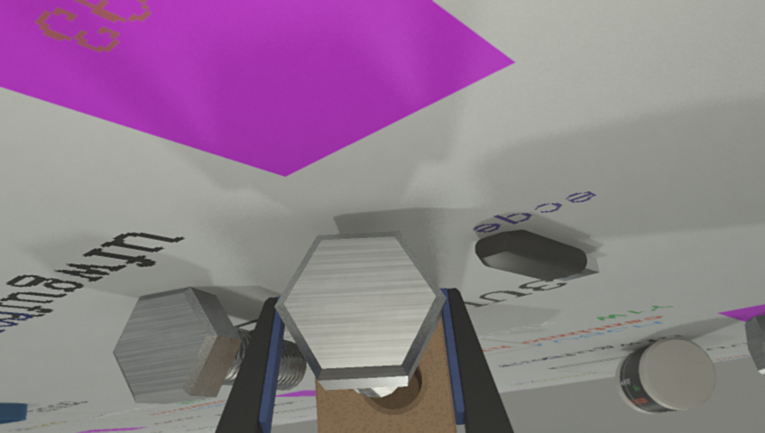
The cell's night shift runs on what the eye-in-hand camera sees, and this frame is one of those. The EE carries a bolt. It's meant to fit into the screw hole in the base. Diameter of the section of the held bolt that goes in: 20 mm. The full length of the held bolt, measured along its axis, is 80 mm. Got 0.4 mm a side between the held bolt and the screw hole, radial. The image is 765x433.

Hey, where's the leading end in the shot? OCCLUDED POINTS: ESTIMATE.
[375, 366]
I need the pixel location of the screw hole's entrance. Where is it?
[393, 378]
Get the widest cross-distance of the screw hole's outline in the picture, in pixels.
60
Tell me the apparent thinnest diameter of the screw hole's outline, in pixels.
58
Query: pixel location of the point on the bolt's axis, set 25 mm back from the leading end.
[371, 351]
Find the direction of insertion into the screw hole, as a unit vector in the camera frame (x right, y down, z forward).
[0.03, 0.34, 0.94]
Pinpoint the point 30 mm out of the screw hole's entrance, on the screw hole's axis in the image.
[392, 369]
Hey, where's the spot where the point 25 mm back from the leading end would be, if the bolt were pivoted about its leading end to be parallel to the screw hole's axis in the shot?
[372, 357]
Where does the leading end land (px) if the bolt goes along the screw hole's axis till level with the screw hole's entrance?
[377, 374]
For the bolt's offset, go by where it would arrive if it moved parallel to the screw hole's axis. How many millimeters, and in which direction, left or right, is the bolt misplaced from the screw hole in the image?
5.5 mm, left
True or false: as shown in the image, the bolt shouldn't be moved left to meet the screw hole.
True
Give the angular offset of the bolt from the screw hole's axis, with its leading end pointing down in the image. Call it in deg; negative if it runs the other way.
3
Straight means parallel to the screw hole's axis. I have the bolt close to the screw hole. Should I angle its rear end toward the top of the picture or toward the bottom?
Bottom
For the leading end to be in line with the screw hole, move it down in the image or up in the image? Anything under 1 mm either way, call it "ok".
down
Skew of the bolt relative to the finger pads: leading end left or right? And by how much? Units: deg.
0°
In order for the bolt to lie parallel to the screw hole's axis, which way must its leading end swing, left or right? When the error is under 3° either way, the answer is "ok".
ok
